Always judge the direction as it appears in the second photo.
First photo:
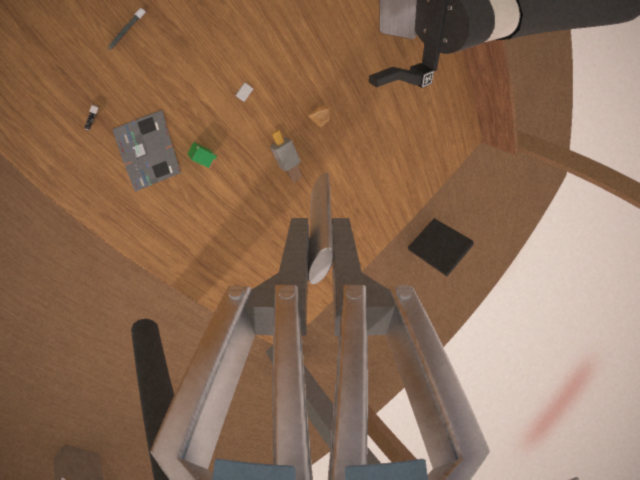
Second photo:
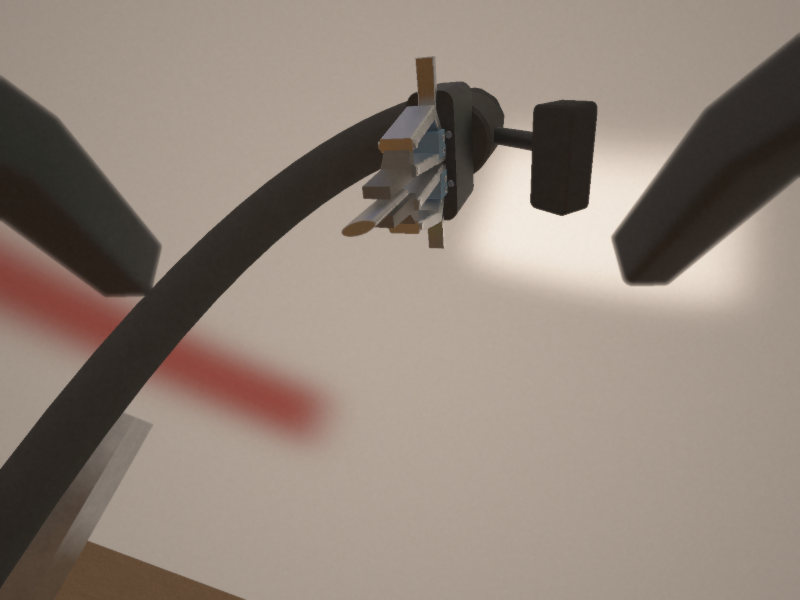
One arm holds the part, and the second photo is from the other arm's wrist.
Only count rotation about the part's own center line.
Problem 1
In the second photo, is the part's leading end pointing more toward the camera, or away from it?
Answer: toward
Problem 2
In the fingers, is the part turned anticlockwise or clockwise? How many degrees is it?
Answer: 18.2 degrees anticlockwise
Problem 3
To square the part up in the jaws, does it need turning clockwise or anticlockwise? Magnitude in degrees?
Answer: 18.2 degrees clockwise
